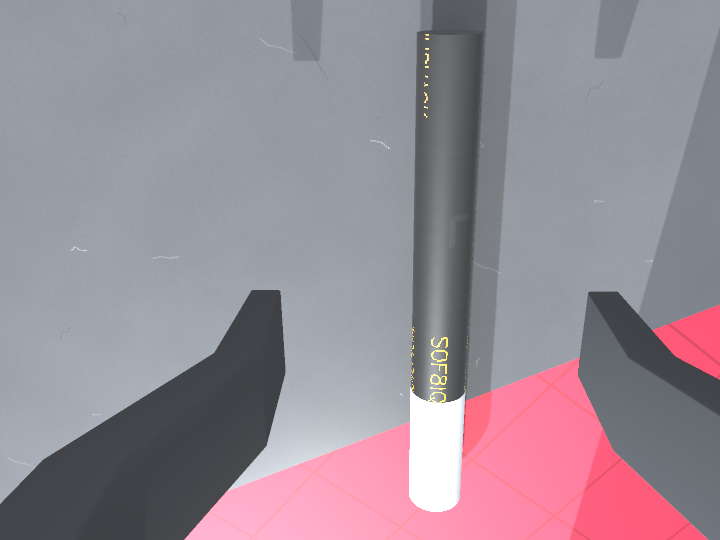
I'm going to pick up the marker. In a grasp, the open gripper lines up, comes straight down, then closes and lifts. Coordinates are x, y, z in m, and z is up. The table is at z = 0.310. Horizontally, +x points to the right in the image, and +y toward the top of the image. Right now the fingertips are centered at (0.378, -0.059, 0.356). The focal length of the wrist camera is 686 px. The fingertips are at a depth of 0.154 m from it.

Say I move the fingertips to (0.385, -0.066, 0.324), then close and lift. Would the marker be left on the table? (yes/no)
yes

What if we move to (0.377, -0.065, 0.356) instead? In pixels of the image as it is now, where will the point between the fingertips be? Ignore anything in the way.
(426, 355)

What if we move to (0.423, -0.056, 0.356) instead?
(638, 325)

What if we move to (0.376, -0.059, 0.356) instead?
(421, 333)
